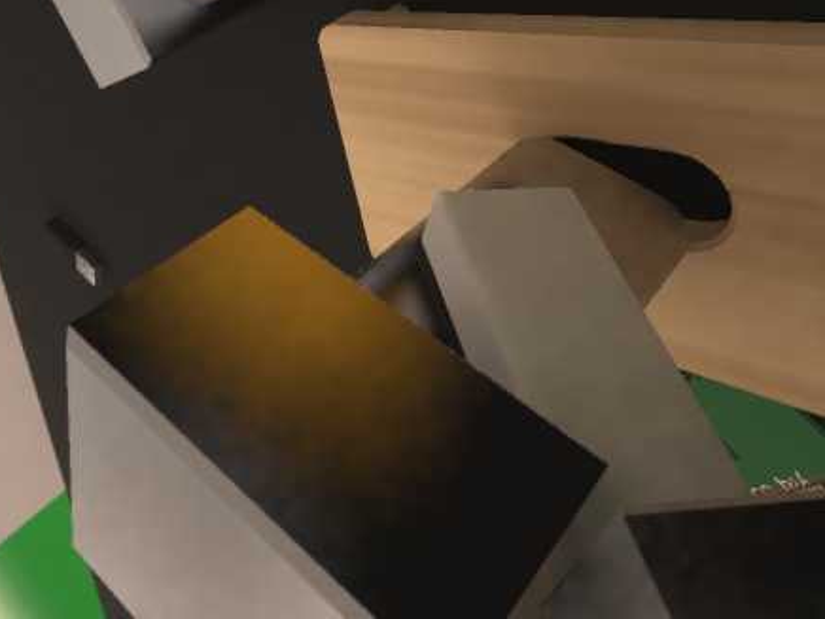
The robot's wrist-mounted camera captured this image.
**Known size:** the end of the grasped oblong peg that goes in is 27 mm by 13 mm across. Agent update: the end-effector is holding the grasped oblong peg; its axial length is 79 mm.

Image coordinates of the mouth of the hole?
(619, 191)

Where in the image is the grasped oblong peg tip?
(593, 199)

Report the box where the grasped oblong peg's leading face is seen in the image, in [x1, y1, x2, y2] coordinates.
[515, 142, 681, 258]

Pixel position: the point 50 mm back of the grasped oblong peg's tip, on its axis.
(394, 403)

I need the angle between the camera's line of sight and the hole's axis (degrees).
41.3°

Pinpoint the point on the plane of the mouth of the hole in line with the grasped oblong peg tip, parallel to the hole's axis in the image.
(604, 188)

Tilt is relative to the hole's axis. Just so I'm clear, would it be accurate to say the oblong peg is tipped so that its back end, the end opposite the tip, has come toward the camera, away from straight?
Yes

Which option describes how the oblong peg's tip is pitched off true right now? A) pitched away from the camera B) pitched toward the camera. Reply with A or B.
A

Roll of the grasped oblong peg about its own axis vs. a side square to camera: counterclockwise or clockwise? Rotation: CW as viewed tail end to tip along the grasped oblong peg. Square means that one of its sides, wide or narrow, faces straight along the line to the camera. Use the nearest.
counterclockwise

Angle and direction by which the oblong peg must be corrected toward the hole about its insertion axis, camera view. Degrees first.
25.4° counterclockwise

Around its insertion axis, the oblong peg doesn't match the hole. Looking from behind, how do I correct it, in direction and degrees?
Counter-clockwise by 25.4°

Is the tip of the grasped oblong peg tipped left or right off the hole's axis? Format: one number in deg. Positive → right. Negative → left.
-0.5

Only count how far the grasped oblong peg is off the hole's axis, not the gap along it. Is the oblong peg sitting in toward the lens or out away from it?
out

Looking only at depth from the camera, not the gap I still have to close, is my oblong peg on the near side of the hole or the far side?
It's on the far side.
